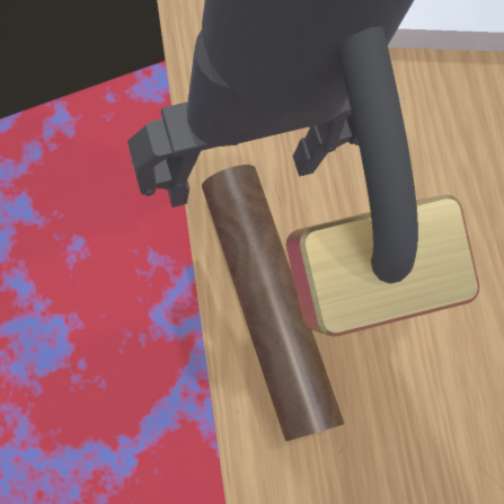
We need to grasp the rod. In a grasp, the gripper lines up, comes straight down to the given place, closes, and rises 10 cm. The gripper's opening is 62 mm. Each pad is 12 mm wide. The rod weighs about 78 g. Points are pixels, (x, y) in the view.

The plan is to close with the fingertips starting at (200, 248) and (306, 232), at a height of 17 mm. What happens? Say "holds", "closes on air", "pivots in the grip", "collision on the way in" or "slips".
holds
